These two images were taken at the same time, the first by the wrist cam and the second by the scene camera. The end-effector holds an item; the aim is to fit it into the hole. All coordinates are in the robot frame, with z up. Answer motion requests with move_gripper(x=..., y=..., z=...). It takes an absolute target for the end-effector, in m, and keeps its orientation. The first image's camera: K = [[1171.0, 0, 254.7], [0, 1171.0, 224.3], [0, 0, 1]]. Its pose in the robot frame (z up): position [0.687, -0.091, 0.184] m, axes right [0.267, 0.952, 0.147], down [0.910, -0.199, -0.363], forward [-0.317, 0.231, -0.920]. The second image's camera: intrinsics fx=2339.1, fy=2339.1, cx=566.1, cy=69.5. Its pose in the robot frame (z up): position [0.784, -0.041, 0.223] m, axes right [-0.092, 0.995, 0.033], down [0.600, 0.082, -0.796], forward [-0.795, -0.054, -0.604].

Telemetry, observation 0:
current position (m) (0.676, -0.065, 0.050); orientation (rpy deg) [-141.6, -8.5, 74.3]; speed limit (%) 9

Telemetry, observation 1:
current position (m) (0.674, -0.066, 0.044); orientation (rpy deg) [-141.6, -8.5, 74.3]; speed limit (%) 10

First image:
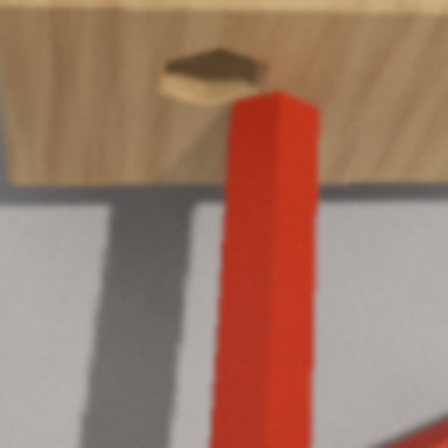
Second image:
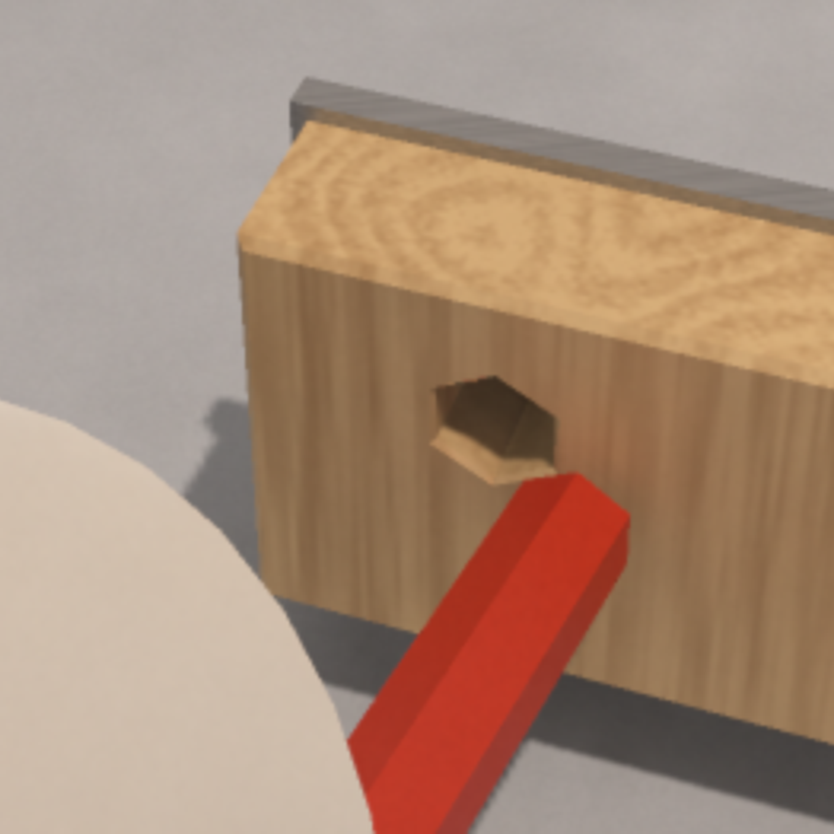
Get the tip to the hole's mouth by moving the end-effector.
move_gripper(x=0.671, y=-0.075, z=0.053)

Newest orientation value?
[-141.6, -8.5, 74.3]
